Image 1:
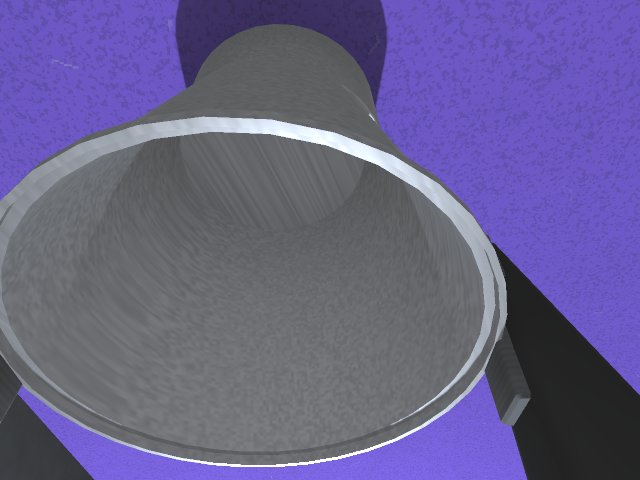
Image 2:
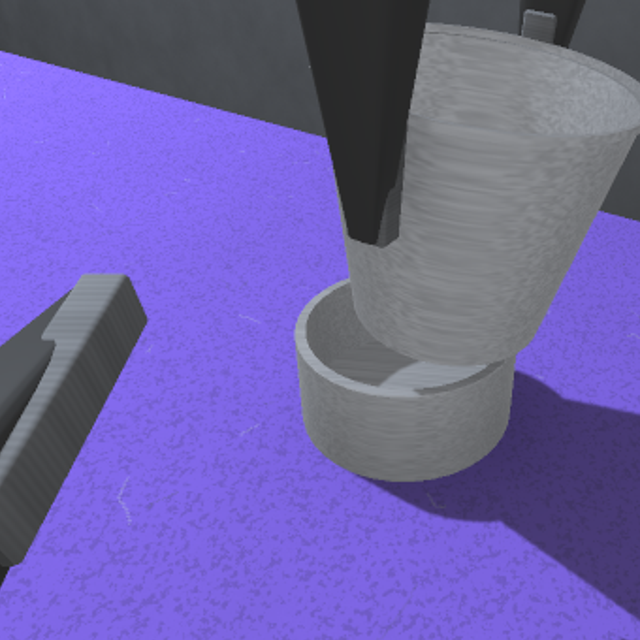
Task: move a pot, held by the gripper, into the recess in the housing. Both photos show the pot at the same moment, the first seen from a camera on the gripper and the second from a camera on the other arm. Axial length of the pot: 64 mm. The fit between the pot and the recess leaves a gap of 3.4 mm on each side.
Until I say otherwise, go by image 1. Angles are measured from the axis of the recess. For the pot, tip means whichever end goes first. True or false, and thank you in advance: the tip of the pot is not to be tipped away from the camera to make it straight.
True
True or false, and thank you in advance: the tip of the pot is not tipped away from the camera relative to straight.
False
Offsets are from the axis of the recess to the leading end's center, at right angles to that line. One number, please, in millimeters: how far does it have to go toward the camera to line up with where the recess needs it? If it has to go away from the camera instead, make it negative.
-11.6 mm
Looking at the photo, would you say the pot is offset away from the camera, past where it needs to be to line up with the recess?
No
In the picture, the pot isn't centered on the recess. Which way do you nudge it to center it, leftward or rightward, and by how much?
Rightward, 2.2 mm
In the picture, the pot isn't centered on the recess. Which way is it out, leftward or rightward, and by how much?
Leftward, 2.2 mm
